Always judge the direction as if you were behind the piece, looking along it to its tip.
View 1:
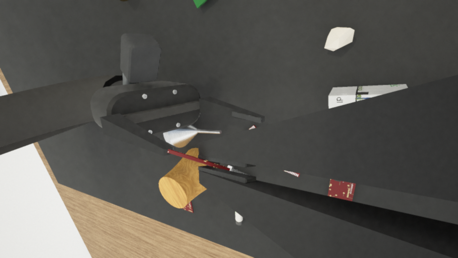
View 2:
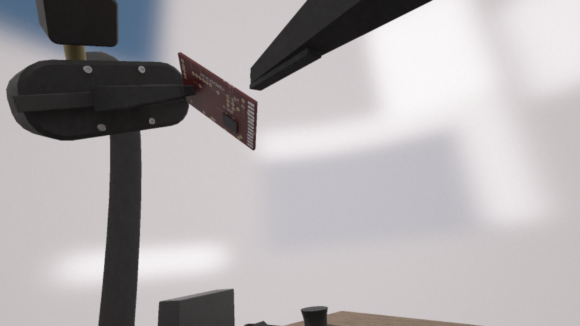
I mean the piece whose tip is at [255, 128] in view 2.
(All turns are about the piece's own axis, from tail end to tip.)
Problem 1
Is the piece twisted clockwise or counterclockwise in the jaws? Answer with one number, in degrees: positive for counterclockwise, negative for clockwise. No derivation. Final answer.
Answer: -18
